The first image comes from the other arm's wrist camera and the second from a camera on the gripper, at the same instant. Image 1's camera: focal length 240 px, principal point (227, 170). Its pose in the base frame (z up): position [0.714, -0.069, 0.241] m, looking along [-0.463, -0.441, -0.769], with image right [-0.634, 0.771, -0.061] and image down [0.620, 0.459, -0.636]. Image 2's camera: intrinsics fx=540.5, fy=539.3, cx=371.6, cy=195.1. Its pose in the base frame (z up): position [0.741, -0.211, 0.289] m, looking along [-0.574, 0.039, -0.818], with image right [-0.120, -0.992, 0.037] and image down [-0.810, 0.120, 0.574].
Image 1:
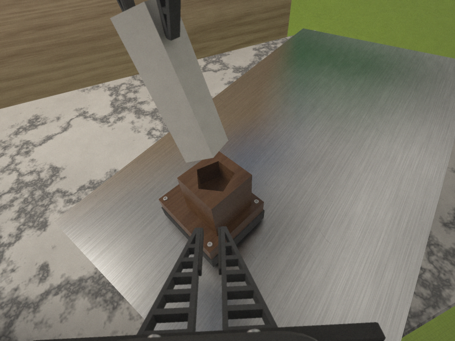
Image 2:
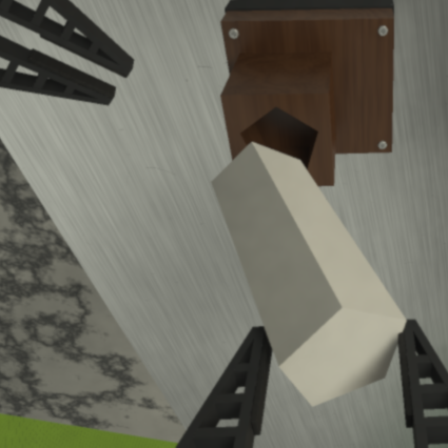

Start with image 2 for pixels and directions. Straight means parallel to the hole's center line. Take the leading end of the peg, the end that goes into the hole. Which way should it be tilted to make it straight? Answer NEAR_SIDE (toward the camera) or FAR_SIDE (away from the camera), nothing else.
NEAR_SIDE
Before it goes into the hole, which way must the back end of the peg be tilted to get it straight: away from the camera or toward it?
The back end must be tilted 8° away from the camera.
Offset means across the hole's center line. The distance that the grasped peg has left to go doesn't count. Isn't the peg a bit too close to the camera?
Yes
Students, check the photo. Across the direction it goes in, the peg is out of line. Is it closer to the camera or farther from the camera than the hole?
Closer
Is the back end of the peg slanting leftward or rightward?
It slants rightward.
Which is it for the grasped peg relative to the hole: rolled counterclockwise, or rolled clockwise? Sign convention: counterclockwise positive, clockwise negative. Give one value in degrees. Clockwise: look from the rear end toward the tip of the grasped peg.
1
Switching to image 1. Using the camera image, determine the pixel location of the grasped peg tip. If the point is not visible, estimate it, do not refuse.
(205, 148)
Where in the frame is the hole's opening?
(214, 176)
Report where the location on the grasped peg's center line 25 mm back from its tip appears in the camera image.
(190, 116)
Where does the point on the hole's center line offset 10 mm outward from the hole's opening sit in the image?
(213, 168)
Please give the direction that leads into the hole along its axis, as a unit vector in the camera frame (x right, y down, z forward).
[0.06, 0.64, 0.77]
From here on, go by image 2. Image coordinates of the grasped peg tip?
(259, 183)
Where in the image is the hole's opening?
(280, 143)
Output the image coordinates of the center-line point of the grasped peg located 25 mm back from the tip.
(277, 219)
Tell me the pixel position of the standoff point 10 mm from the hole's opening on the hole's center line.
(278, 155)
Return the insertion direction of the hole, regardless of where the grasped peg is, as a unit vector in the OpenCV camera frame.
[-0.04, -0.57, 0.82]
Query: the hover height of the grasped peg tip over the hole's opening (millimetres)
40.1
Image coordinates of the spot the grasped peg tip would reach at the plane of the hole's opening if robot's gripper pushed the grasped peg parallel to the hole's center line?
(271, 131)
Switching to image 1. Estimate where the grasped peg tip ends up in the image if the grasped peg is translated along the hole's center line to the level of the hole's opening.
(211, 182)
